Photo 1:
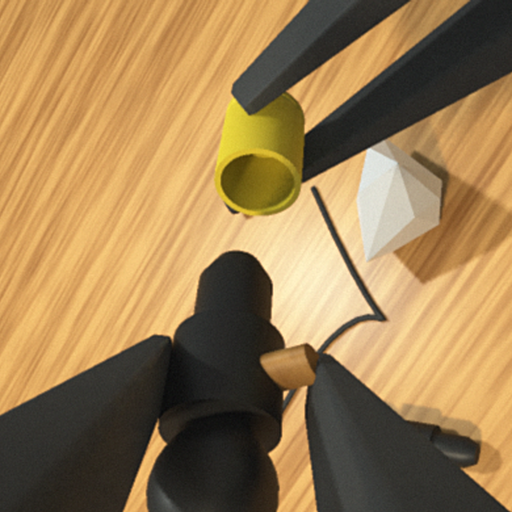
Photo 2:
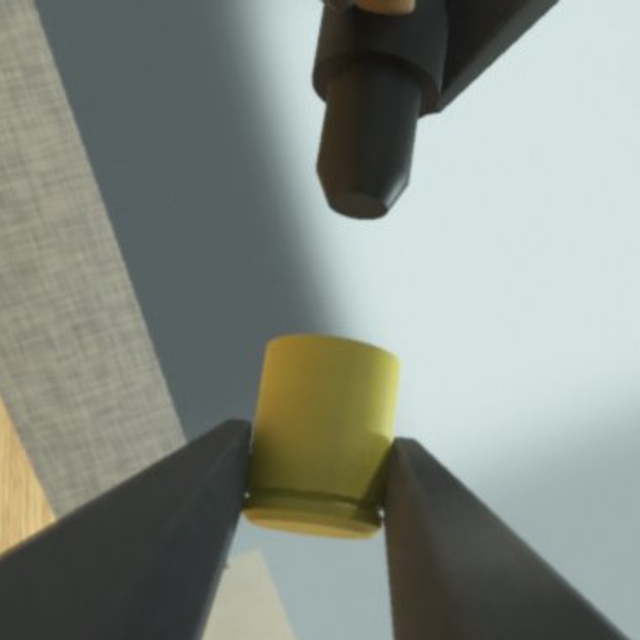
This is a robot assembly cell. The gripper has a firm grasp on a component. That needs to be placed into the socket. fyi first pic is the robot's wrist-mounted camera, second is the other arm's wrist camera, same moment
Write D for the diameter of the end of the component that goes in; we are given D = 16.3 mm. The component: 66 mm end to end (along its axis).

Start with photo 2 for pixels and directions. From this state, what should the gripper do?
Move the component 2.3 mm to the near side. Then slide it straight in.
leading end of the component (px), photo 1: (237, 266)
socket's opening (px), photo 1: (257, 183)
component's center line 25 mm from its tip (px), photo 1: (228, 356)
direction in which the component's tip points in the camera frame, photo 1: [0.02, -0.76, 0.65]
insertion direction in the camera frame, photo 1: [0.04, -0.78, 0.63]
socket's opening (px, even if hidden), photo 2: (334, 357)
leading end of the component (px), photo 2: (357, 207)
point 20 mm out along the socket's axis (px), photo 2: (350, 241)
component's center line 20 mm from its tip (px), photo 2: (373, 101)
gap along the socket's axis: 27.5 mm
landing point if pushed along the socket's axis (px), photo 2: (336, 361)
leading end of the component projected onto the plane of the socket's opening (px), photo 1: (248, 185)
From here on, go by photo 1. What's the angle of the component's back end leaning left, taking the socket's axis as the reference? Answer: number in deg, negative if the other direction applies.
-1
